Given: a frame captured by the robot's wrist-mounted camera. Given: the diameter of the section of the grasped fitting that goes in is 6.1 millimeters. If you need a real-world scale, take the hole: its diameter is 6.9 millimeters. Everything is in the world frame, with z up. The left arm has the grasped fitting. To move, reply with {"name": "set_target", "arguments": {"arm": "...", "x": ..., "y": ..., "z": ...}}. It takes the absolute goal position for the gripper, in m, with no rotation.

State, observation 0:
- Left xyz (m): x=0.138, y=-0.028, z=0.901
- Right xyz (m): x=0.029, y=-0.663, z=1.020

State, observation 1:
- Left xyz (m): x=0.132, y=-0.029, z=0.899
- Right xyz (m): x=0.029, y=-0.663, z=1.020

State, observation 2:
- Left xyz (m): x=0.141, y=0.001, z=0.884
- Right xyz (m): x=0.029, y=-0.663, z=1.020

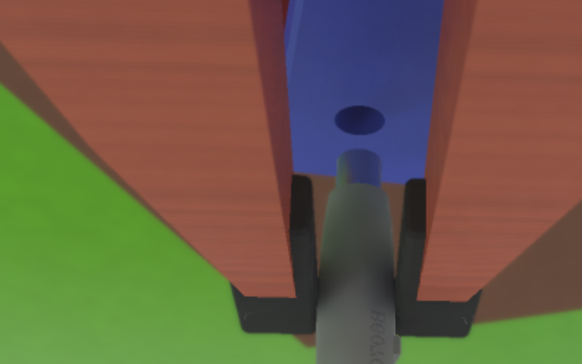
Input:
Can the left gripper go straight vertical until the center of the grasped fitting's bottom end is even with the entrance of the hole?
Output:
{"name": "set_target", "arguments": {"arm": "left", "x": 0.141, "y": 0.001, "z": 0.878}}
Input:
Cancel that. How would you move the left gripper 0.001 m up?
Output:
{"name": "set_target", "arguments": {"arm": "left", "x": 0.141, "y": 0.001, "z": 0.885}}
